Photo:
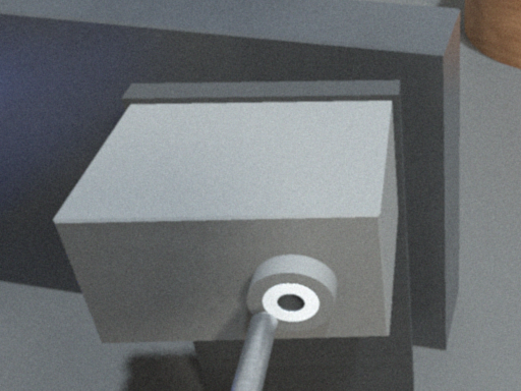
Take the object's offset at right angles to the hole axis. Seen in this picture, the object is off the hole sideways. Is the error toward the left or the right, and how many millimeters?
Toward the left, 3.2 mm
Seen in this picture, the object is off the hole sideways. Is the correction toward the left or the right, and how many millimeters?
Toward the right, 3.2 mm
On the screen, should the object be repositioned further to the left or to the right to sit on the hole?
It should be repositioned further to the right.
